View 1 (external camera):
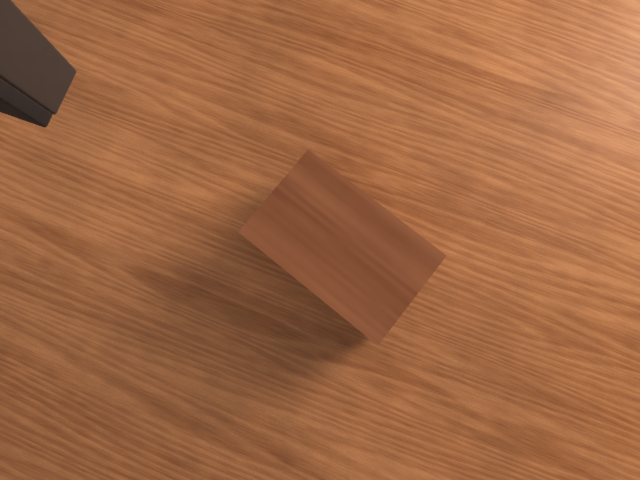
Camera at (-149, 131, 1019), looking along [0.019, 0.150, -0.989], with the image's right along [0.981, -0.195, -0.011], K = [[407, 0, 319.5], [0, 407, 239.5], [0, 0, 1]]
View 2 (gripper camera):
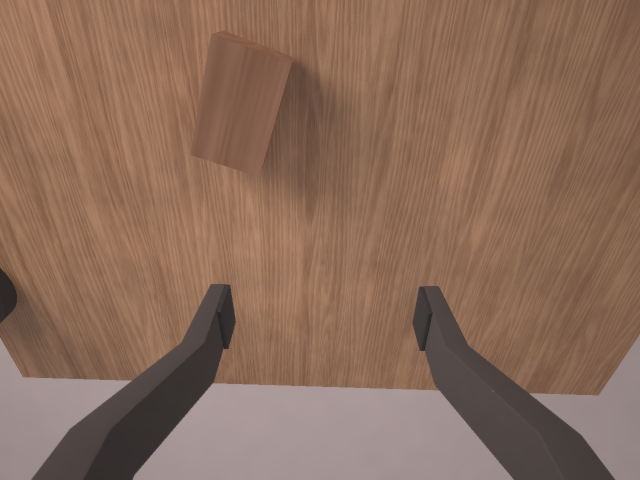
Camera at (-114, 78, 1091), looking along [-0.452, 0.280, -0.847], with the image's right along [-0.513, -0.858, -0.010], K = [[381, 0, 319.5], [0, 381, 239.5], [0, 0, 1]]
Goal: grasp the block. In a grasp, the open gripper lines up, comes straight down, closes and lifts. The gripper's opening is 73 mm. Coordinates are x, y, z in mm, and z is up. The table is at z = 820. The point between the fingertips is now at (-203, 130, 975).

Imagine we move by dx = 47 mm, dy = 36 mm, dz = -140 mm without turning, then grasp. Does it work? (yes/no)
yes
